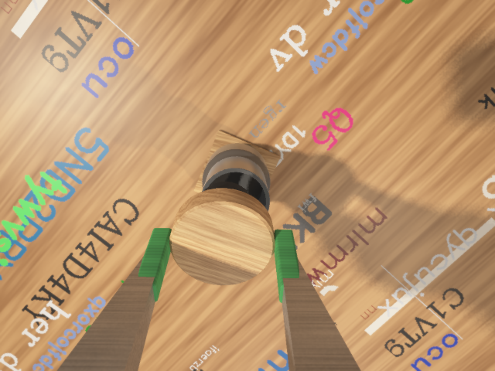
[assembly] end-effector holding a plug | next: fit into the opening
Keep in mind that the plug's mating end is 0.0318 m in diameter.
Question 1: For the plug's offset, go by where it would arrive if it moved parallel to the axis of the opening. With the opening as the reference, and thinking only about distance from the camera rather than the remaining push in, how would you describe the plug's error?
Closer to the camera than the target

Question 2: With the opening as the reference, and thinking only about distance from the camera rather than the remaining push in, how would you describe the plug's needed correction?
Further from the camera

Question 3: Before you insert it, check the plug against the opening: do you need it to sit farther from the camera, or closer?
Farther

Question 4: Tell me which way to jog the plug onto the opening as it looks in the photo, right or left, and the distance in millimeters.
Right, 4.7 millimeters

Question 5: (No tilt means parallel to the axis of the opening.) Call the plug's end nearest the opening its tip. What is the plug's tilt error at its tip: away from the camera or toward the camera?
The tip is off by 14.1° toward the camera.

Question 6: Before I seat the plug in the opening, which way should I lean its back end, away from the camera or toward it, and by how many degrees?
Toward the camera, by 14.1 degrees.

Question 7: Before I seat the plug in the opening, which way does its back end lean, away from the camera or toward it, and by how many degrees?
Away from the camera, by 14.1 degrees.
